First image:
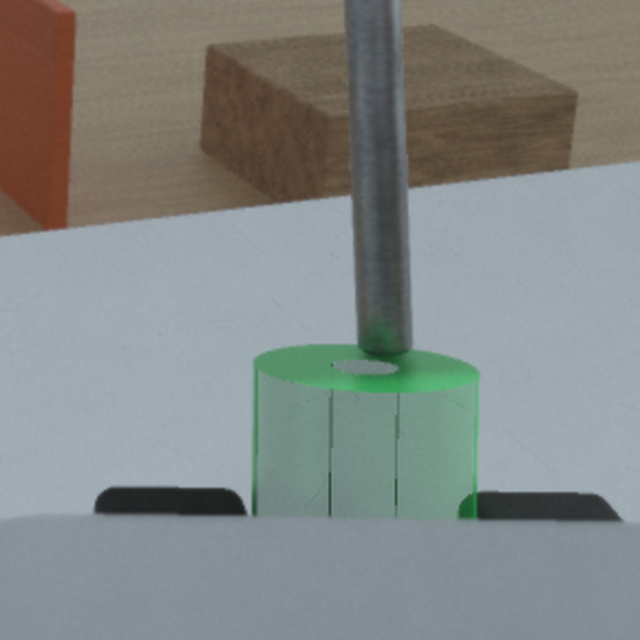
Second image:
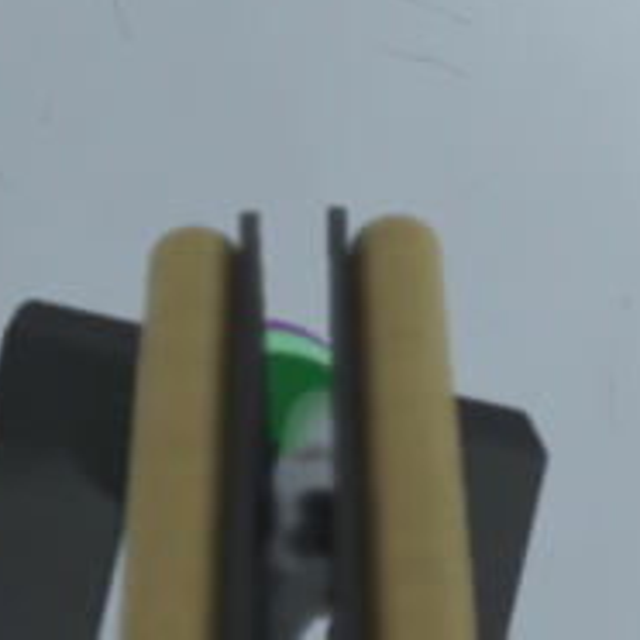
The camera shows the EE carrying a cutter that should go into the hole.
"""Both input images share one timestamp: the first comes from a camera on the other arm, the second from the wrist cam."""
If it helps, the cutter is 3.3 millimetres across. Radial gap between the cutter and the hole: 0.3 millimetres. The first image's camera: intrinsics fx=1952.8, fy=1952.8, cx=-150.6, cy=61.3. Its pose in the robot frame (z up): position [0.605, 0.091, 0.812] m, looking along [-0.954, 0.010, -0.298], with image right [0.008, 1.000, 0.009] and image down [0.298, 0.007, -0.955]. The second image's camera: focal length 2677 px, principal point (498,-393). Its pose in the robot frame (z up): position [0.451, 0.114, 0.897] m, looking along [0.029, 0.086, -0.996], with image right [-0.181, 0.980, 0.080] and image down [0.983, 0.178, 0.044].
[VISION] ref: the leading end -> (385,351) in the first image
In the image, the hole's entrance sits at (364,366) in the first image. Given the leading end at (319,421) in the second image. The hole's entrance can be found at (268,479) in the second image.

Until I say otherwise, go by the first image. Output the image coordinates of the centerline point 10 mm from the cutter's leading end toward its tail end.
(379,187)
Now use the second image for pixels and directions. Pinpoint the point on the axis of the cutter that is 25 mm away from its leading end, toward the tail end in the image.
(312,486)
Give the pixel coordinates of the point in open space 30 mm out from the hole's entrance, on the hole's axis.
(287,575)
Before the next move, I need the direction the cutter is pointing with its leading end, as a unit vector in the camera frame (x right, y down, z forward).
[-0.05, 0.19, 0.98]
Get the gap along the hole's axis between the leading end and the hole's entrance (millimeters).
0.2
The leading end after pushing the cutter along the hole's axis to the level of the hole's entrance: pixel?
(319,420)
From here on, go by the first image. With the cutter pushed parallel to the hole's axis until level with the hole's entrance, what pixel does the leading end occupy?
(385,354)
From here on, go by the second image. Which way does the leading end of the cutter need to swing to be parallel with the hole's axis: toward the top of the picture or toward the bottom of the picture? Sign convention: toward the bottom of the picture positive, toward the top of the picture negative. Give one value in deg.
0
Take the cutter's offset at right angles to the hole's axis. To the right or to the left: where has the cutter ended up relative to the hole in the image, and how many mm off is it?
To the right, 2.6 mm
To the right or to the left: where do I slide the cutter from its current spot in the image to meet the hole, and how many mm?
To the left, 2.6 mm
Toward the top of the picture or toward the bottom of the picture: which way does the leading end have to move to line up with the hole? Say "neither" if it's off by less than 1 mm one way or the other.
Down
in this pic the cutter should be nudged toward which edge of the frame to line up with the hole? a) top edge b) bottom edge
b
